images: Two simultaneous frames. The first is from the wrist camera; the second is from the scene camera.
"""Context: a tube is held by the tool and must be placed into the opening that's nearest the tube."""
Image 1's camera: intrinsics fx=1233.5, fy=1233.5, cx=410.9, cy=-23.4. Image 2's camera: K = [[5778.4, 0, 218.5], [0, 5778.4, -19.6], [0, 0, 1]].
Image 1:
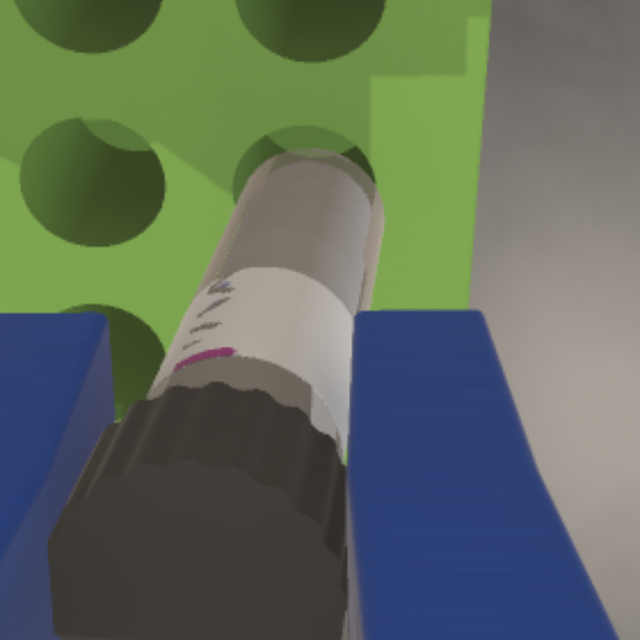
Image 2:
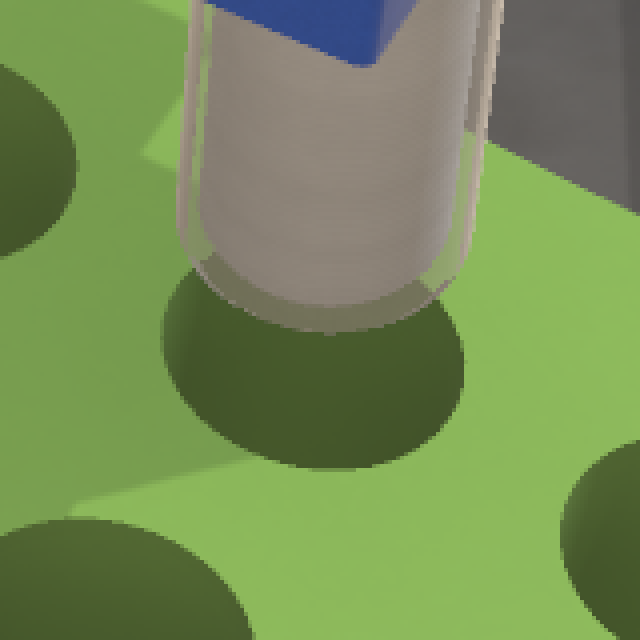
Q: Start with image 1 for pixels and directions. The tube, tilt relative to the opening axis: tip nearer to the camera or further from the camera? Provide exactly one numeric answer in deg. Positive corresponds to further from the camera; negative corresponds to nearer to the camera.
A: 3
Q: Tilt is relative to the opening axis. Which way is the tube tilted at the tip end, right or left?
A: Right
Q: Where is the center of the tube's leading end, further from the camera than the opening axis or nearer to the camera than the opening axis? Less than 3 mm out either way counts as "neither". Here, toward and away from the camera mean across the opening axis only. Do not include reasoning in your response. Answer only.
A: neither
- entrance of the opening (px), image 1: (304, 191)
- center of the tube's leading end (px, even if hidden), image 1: (312, 212)
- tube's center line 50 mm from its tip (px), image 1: (208, 545)
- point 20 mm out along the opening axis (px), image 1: (291, 292)
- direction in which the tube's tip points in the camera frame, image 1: [0.06, -0.24, 0.97]
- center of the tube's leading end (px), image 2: (322, 228)
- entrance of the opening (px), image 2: (313, 350)
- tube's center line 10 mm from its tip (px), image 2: (336, 98)
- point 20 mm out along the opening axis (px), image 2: (379, 85)
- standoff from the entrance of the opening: 7.3 mm
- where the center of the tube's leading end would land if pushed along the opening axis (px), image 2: (299, 322)
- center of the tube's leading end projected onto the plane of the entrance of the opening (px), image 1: (316, 179)
